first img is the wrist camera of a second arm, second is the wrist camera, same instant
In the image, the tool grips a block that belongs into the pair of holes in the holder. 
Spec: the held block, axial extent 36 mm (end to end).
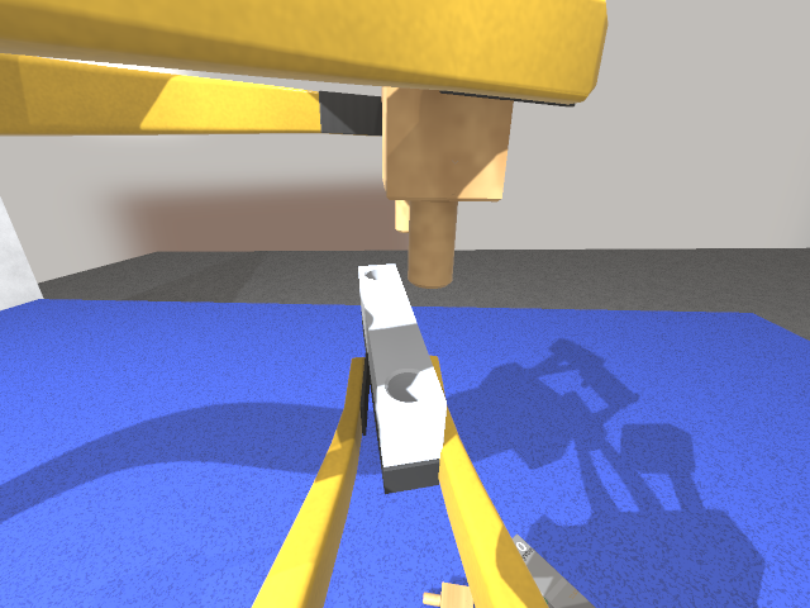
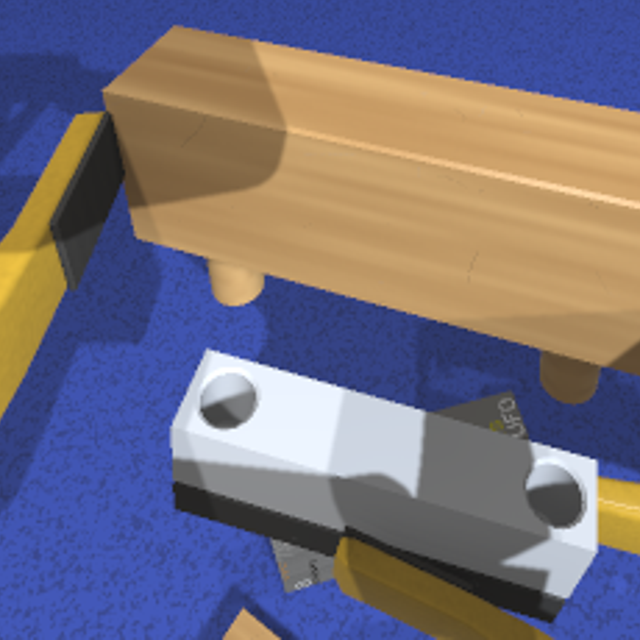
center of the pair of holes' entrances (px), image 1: [390, 315]
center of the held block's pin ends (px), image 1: [415, 249]
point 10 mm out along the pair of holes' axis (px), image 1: [389, 276]
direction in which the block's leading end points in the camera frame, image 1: [-0.02, 0.93, 0.37]
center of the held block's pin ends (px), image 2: [393, 330]
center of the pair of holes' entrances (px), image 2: [388, 443]
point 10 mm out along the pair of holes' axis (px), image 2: [399, 402]
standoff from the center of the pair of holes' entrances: 15 mm
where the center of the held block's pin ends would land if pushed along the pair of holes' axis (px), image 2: [379, 392]
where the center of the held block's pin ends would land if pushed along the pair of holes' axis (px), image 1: [414, 307]

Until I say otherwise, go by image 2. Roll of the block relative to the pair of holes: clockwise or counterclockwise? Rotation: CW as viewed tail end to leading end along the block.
clockwise

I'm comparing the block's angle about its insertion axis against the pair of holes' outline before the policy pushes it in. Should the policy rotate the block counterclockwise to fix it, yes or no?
Yes.

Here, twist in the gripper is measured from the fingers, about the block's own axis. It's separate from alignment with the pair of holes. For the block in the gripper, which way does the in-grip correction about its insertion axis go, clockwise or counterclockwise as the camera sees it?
counterclockwise

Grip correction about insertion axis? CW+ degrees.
-19°

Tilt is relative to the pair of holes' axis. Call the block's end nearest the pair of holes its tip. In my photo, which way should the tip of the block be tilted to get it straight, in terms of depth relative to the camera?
Away from the camera

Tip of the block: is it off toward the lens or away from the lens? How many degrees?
Toward the lens, 2°

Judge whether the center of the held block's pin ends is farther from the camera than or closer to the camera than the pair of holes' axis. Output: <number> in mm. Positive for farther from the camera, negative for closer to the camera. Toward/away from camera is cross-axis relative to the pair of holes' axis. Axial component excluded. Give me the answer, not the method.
6

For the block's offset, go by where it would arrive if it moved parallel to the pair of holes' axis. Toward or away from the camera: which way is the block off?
Away from the camera

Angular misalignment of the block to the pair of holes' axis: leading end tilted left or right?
right

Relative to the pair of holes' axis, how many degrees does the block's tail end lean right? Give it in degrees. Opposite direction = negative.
-9
